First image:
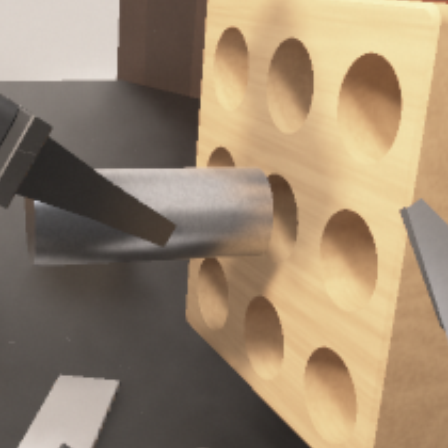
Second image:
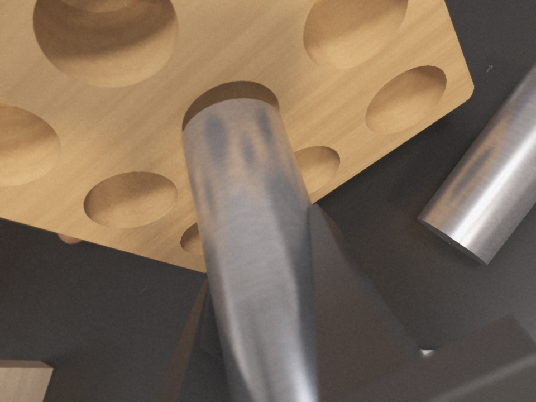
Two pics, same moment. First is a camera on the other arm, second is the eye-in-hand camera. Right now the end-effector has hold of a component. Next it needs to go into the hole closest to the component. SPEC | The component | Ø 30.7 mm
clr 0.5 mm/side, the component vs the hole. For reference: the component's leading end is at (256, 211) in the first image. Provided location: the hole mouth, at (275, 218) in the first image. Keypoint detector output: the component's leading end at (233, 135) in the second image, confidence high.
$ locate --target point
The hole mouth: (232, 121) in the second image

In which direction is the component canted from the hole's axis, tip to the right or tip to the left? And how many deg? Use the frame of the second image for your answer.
5 degrees right
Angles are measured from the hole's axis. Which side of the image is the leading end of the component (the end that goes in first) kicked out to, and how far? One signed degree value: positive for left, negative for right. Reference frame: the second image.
-5°
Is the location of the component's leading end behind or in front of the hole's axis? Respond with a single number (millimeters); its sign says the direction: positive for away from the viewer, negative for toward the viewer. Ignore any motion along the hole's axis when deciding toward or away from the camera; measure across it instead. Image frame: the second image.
-3
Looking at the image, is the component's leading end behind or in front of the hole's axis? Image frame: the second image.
In front
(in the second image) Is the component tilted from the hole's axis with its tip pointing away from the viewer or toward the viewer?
Toward
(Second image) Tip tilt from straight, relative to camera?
3° toward the camera.
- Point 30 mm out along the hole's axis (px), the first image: (197, 222)
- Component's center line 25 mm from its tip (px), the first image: (187, 213)
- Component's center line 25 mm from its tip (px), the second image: (252, 206)
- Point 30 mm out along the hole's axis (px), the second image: (262, 196)
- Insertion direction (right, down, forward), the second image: [-0.32, -0.78, 0.54]
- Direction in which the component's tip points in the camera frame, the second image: [-0.25, -0.84, 0.49]
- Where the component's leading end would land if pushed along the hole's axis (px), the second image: (226, 117)
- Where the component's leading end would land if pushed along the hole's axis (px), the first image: (276, 210)
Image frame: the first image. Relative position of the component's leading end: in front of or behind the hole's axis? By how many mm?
1 mm in front
